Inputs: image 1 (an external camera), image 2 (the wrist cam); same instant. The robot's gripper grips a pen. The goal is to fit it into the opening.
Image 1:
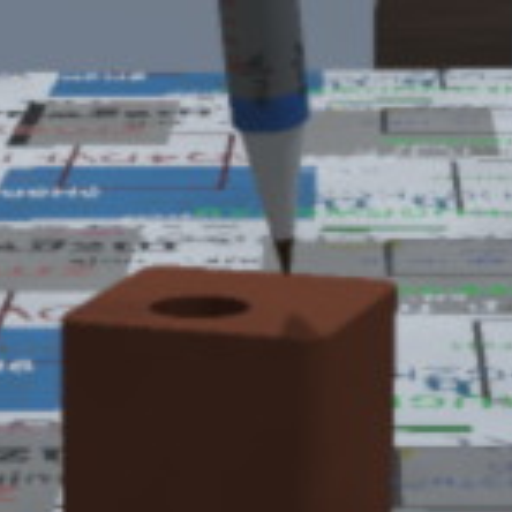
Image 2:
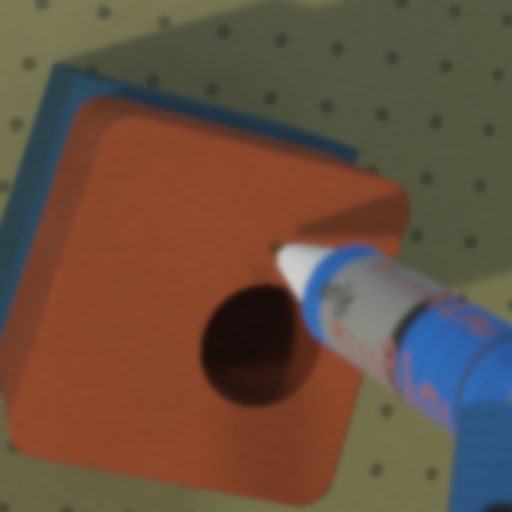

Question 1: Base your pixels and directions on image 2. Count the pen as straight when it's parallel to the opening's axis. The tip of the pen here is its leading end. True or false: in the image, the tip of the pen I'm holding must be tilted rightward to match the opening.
True
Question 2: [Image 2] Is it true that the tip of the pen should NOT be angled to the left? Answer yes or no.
yes
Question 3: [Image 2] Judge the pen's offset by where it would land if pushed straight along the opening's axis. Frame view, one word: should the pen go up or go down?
down
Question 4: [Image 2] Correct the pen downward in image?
Yes
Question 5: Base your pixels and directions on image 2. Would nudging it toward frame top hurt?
Yes
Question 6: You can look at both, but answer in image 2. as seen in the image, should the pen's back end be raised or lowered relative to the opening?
it should be raised.
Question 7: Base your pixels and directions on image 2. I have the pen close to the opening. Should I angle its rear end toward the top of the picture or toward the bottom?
Top
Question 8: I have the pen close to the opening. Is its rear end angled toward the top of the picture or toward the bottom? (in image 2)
Bottom
